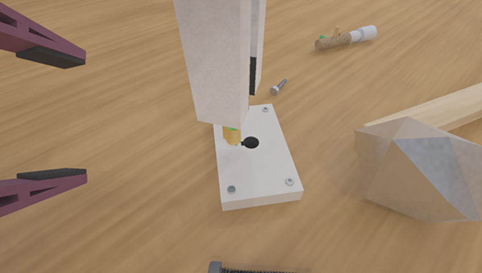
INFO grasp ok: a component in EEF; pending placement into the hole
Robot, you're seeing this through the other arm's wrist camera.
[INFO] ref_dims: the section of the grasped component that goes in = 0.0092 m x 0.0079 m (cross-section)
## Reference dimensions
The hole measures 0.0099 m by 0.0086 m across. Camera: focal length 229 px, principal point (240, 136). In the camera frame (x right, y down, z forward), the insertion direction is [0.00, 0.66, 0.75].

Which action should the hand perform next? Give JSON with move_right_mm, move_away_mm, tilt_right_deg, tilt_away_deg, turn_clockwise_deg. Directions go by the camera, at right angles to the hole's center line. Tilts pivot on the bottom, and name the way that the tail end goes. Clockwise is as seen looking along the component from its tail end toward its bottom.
{"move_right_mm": 9.6, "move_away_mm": 5.2, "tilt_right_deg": 0, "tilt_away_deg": 0, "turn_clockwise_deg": -25}
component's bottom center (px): (233, 139)
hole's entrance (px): (251, 142)
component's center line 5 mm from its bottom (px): (233, 133)
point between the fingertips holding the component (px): (231, 99)
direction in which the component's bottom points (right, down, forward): [0.00, 0.66, 0.75]
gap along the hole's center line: 8.4 mm
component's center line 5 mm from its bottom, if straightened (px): (233, 133)
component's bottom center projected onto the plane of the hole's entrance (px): (233, 149)
